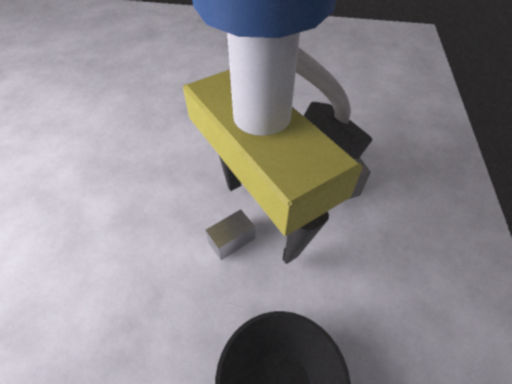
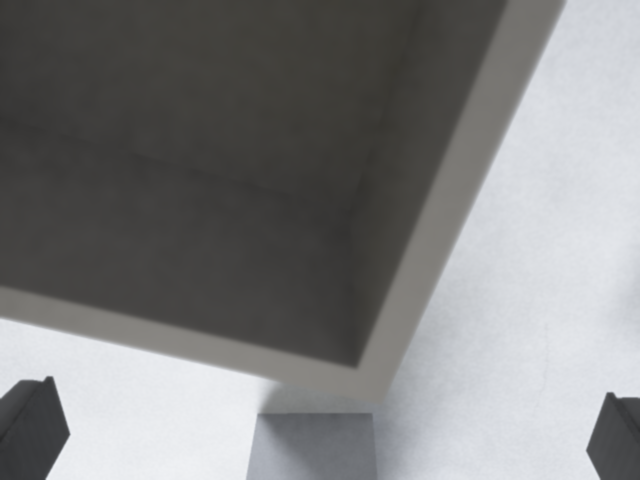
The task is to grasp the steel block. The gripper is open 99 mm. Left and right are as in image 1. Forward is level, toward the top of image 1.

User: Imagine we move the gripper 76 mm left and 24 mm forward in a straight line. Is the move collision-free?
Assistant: No.
